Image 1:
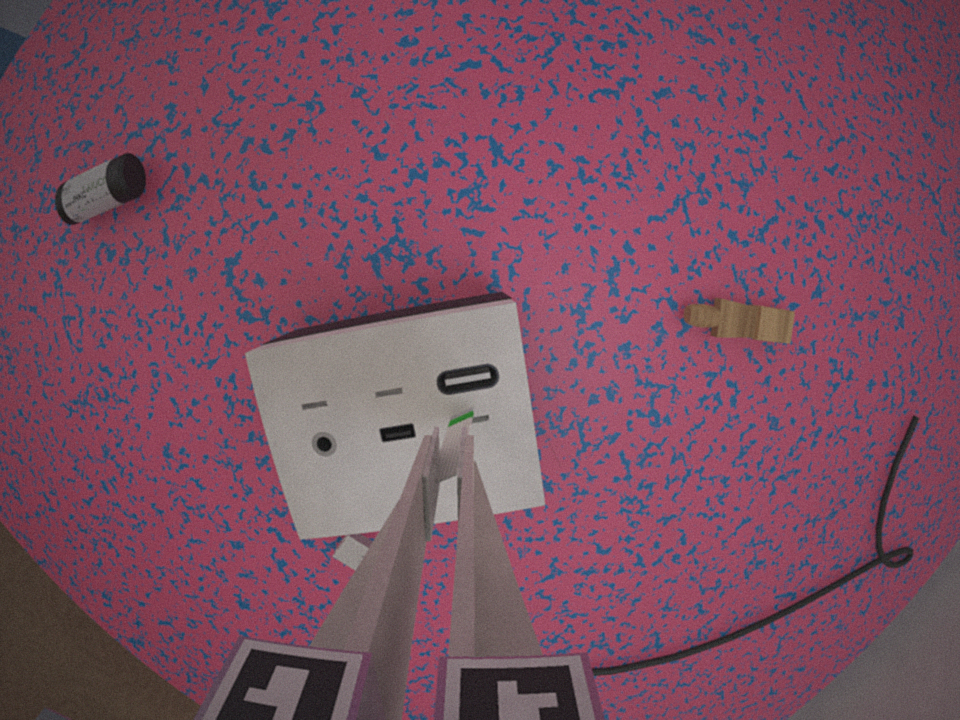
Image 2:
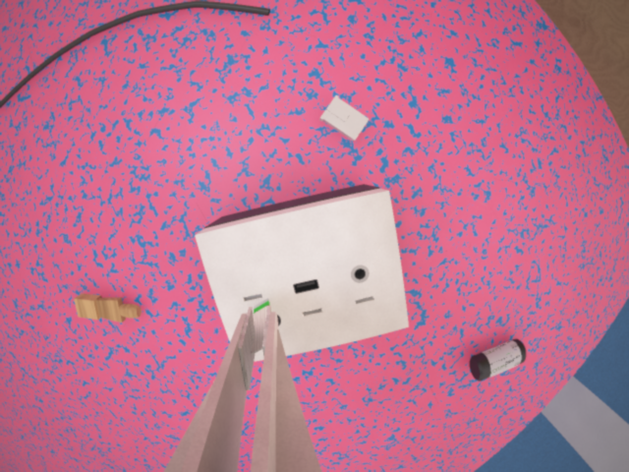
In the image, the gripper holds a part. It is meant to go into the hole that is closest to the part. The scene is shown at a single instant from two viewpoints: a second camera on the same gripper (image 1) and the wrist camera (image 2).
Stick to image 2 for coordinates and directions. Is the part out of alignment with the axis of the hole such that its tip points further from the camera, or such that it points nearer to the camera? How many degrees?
5° further
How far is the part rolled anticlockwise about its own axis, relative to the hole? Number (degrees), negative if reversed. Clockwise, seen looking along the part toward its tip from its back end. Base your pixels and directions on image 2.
17
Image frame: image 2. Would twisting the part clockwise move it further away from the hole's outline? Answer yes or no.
No
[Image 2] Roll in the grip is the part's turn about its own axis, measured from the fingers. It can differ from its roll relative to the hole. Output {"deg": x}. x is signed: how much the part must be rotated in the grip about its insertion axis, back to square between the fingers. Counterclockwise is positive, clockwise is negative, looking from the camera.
{"deg": -27}
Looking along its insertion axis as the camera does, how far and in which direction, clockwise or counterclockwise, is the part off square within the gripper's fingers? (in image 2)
It's 27° counterclockwise off square in the fingers.
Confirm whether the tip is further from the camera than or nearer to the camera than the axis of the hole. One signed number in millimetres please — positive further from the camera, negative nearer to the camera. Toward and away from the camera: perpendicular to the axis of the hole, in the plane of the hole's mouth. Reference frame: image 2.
1.2
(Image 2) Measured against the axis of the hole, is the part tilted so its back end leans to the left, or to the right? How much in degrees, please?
4° right
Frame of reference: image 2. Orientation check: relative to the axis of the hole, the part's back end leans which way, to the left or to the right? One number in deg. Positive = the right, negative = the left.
4
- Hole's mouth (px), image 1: [475, 420]
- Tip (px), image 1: [462, 413]
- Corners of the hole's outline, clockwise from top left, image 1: [460, 419], [488, 415], [489, 420], [461, 425]
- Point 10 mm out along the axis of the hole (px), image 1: [475, 429]
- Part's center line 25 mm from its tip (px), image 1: [455, 440]
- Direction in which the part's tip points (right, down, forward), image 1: [0.05, -0.27, 0.96]
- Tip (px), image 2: [261, 303]
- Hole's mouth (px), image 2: [253, 297]
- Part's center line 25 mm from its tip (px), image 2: [261, 321]
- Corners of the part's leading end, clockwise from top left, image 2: [253, 306], [268, 297], [269, 299], [255, 308]
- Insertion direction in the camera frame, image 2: [-0.05, -0.20, 0.98]
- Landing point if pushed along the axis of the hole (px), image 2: [261, 302]
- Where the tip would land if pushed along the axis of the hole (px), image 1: [462, 412]
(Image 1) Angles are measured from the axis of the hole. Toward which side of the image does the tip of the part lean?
Right
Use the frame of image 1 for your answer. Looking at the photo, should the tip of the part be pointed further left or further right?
It should be pointed further left.
